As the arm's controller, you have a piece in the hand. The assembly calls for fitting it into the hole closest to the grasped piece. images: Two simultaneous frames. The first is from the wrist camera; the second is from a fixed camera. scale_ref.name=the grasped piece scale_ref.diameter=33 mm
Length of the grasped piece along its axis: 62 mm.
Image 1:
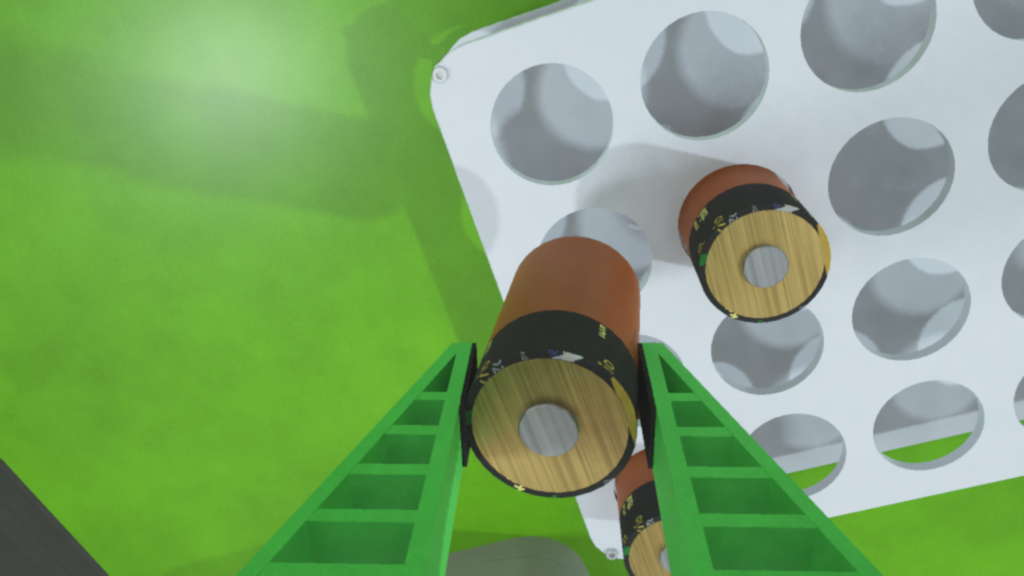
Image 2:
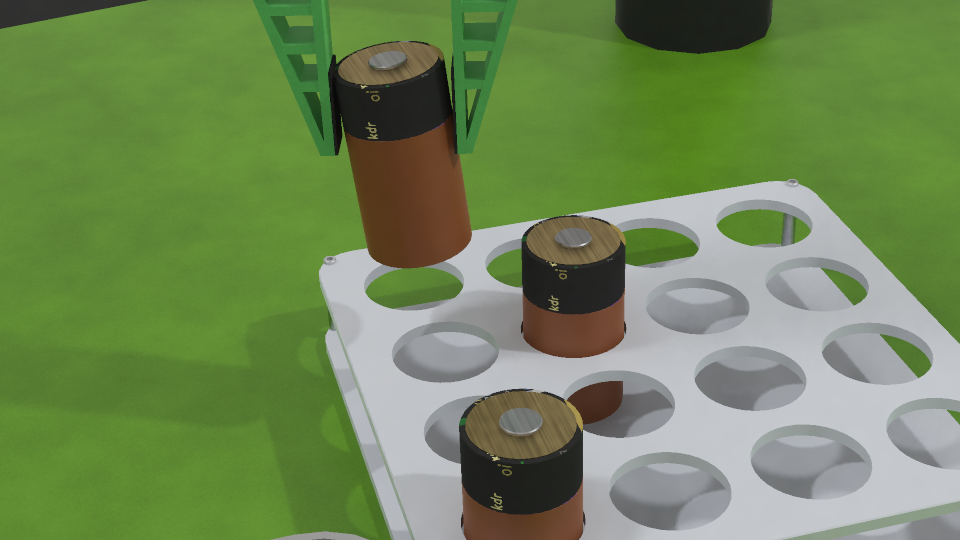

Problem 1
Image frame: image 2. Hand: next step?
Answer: Tilt the piece's rear end 6° right, pivoting on its leading end. Move the piece 6 mm right and 7 mm closer to the camera. Then push it straight in.
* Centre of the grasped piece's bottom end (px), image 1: (575, 296)
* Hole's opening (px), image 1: (594, 262)
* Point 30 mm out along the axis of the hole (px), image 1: (599, 305)
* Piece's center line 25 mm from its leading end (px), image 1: (566, 340)
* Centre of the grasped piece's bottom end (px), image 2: (420, 241)
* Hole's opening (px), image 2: (445, 351)
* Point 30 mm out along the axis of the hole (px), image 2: (441, 271)
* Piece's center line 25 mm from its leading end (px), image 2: (407, 171)
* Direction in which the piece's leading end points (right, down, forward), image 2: [0.13, 0.85, 0.51]
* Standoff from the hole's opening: 38 mm
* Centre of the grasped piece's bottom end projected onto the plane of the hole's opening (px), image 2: (425, 340)
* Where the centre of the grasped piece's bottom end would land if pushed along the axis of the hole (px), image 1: (572, 243)

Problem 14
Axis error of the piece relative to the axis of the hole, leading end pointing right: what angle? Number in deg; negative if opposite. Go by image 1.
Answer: 6

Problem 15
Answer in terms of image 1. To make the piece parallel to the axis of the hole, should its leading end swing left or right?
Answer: Left
